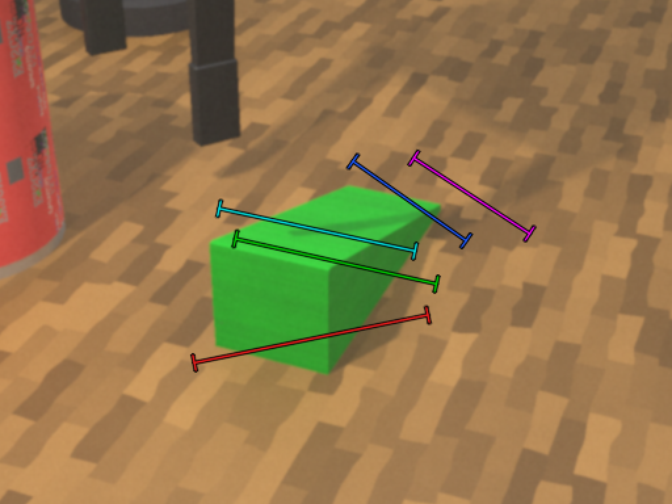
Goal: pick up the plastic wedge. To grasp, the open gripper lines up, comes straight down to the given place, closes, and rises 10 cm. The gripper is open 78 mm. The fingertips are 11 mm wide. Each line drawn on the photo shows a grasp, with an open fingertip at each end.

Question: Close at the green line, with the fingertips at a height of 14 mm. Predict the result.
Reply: It's held firmly, and lifts cleanly.
